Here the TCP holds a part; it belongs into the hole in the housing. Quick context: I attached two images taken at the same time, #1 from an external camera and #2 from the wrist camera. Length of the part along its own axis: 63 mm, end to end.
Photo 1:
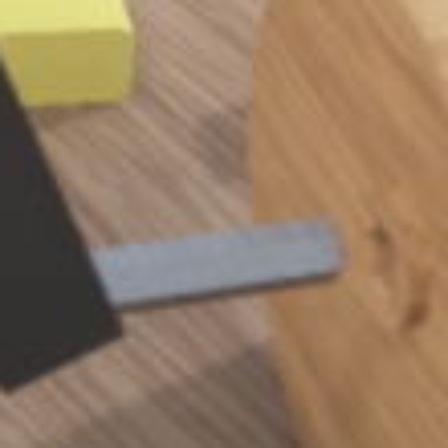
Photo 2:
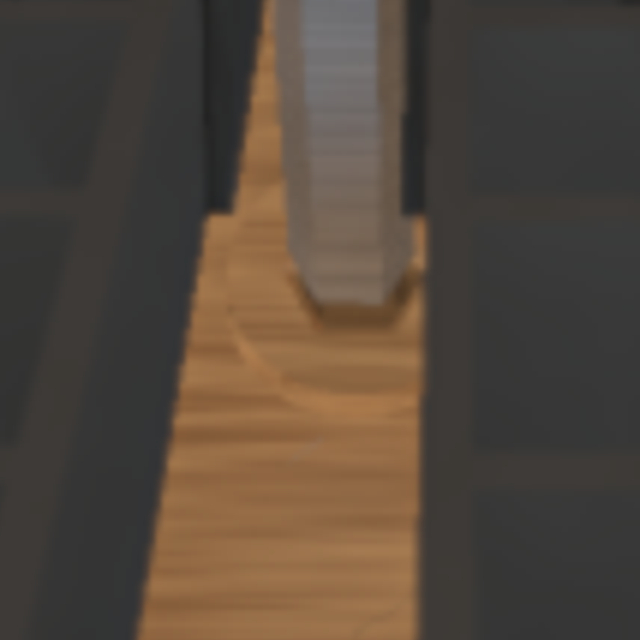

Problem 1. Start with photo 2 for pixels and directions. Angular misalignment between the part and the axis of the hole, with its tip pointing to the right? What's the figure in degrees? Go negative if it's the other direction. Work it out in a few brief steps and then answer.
Tip at (352, 256)
20 mm back along its center line: (346, 81)
If it were straight, that would be at (346, 81)
The difference has a component of 0.0 px to the right
At about 16.06 px/mm, that's 0.0 / 16.06 = 0.0 mm
Its tail end leans asin(0.0 / 20) = 0° that way
So: 0
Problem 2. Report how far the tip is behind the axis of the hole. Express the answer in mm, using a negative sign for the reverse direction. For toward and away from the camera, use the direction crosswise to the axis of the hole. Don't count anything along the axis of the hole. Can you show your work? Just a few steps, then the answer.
Photo 2: tip at (352, 256), hole at (358, 270)
Photo 1: tip at (334, 249), hole at (381, 260)
Let g be the gap along the axis, d the offset away from photo 2's camera, and s the offset to the right in photo 2
s ≈ -0.4 mm
In photo 2 it looks 0.9 mm out along the axis: 0.51 g + 0.86 d = 0.9
In photo 1 it looks 5.7 mm out along the axis: 0.94 g + 0.19 d + 0.29 s = 5.7
Solving: g = 6.8 mm, d = -3.0 mm
So: -3.0
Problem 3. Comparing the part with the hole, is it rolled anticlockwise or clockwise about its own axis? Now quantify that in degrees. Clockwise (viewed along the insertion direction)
0°
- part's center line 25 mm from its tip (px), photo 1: (149, 276)
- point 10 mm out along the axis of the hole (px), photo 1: (309, 271)
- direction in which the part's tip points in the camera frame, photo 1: [0.96, -0.12, 0.26]
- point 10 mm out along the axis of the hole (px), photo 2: (355, 190)
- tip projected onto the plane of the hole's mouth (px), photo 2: (354, 310)
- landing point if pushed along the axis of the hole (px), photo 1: (383, 241)
